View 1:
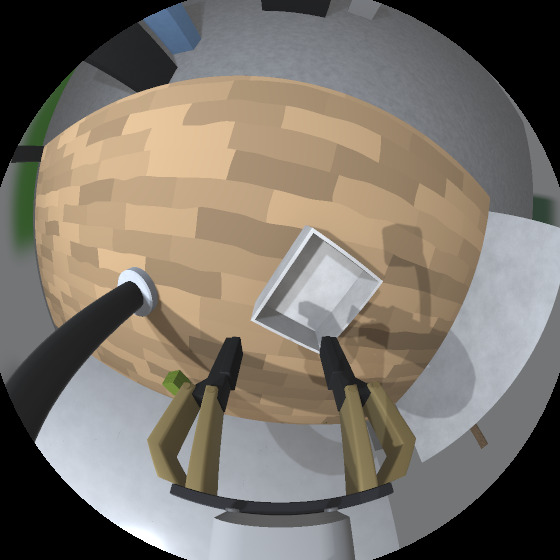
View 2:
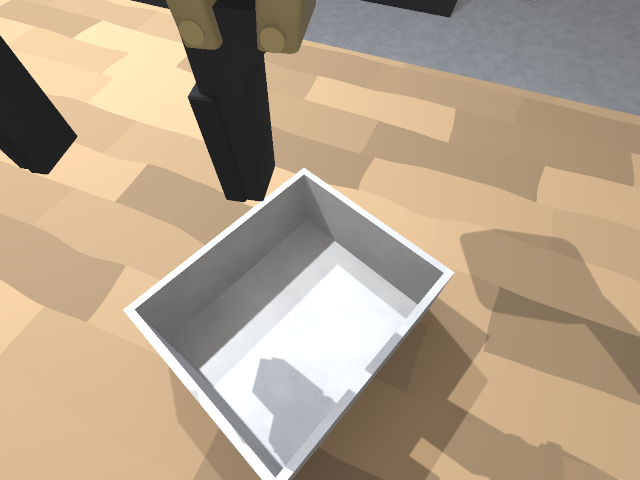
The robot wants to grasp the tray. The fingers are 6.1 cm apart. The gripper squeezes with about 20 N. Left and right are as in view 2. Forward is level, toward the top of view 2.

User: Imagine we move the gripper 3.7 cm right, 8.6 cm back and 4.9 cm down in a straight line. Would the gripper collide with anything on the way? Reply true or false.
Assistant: false
